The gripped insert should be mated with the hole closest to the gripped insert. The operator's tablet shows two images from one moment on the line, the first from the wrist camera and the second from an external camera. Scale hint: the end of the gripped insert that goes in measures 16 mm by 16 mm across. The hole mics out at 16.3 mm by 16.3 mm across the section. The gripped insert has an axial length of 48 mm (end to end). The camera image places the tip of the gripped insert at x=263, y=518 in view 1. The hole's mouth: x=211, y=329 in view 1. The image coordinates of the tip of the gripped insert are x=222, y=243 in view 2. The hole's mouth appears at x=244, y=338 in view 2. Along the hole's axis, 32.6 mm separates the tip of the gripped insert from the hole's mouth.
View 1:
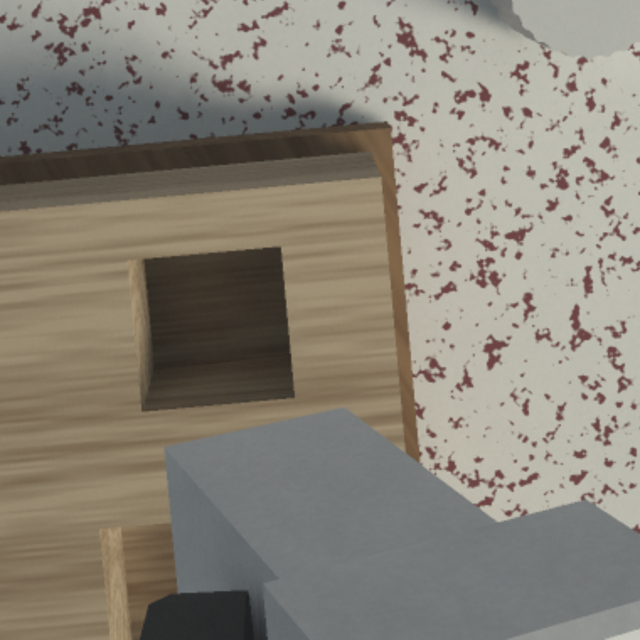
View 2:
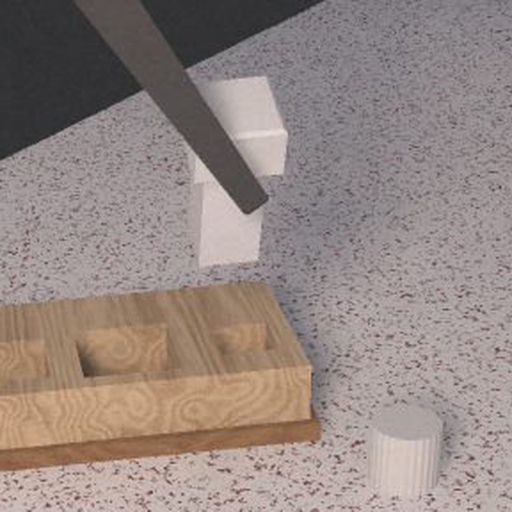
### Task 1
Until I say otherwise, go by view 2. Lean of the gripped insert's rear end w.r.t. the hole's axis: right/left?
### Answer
right

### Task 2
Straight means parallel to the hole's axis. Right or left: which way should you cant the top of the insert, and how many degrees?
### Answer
Left, 3 degrees

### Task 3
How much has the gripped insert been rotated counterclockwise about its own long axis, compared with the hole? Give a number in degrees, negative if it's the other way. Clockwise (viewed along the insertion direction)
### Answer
0

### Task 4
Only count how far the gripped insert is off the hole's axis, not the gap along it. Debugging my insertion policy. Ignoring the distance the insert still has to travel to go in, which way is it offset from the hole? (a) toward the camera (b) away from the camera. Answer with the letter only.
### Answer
a

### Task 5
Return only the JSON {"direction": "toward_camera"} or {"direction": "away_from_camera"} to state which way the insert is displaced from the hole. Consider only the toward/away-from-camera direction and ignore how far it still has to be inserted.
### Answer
{"direction": "toward_camera"}

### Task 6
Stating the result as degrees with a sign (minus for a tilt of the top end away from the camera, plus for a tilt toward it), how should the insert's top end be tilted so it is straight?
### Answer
-20°

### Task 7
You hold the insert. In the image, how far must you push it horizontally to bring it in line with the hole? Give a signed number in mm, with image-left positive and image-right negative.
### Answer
-6.2 mm

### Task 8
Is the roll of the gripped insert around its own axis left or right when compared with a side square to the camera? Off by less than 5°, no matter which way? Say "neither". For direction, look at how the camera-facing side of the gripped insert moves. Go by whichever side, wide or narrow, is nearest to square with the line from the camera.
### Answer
right
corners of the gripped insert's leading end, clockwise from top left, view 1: x=162, y=445, x=342, y=405, x=358, y=587, x=180, y=634
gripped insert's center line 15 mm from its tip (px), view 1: x=331, y=590
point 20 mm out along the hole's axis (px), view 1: x=201, y=388
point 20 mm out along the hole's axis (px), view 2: x=245, y=275
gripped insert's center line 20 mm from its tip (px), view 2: x=226, y=189
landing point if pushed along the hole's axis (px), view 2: x=222, y=349
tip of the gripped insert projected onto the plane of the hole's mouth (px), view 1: x=266, y=394
